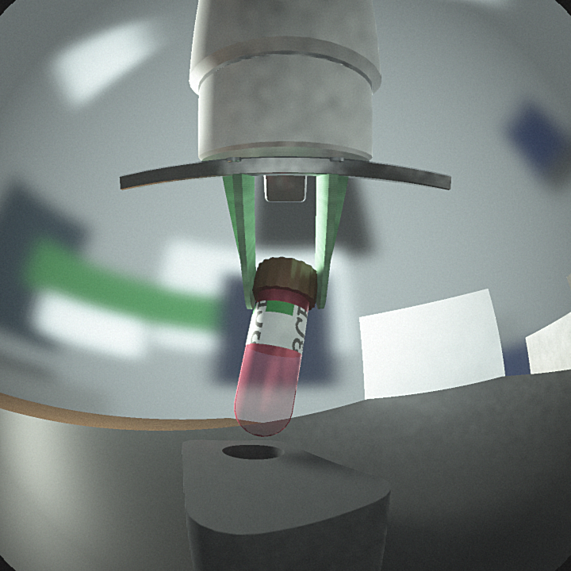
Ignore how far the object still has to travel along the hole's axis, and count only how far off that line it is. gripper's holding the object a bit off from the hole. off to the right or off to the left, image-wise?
to the right
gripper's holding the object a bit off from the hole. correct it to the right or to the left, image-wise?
to the left
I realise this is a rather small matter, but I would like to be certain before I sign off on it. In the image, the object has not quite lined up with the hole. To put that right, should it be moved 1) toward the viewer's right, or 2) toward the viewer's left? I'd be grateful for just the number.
2
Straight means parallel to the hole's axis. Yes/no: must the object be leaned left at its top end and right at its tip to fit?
yes
